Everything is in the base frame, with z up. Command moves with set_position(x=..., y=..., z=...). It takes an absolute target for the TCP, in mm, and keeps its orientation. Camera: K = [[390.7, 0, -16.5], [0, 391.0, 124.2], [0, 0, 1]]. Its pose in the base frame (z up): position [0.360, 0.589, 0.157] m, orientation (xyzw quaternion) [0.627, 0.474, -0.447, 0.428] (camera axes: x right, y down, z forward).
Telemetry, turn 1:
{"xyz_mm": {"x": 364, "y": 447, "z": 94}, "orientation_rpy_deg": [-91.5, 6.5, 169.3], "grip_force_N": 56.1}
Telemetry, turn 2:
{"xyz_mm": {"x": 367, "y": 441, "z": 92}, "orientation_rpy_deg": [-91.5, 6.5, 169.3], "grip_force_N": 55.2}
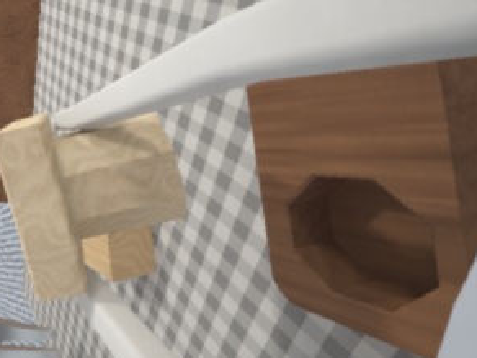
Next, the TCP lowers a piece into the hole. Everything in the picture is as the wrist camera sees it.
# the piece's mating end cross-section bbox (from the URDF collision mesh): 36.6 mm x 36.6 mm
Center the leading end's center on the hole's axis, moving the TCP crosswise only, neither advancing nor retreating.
set_position(x=399, y=466, z=92)
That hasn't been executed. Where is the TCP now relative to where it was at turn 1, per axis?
{"x": 3, "y": -6, "z": -2}
